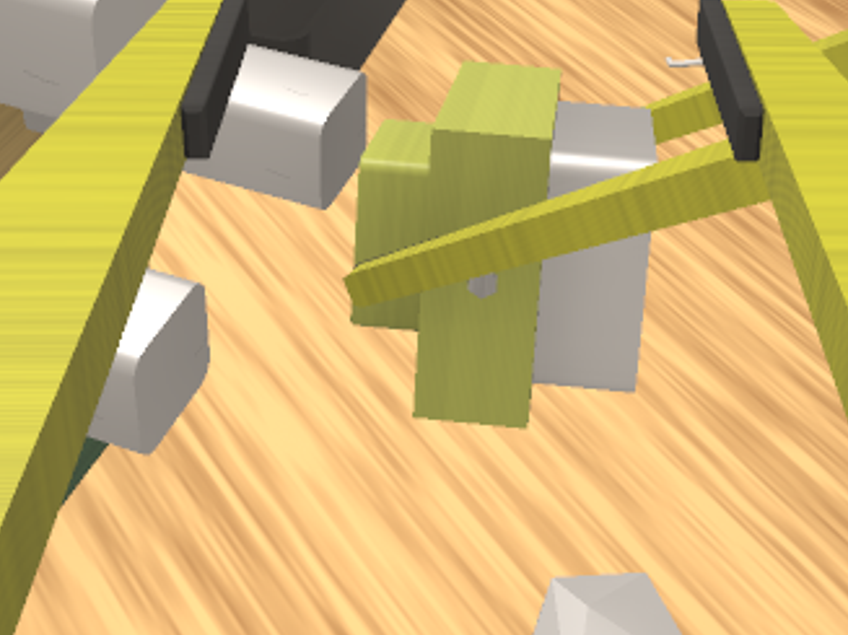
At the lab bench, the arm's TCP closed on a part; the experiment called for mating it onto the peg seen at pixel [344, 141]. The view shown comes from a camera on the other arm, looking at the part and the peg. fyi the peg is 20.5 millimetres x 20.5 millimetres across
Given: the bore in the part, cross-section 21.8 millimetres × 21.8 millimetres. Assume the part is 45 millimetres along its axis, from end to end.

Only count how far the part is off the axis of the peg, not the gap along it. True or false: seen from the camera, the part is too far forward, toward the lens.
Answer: True
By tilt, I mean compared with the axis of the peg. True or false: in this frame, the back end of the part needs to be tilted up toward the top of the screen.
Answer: False
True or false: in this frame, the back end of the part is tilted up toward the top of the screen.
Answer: True
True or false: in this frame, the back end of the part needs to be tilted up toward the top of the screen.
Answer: False
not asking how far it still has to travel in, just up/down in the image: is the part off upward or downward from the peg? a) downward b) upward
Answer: a
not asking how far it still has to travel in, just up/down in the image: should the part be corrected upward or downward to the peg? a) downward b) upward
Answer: b
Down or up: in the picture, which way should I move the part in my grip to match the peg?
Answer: up
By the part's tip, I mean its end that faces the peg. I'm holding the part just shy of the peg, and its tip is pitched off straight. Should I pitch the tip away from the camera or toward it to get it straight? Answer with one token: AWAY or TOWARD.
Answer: AWAY
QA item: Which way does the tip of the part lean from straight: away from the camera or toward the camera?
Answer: The tip leans 10.3° toward the camera.
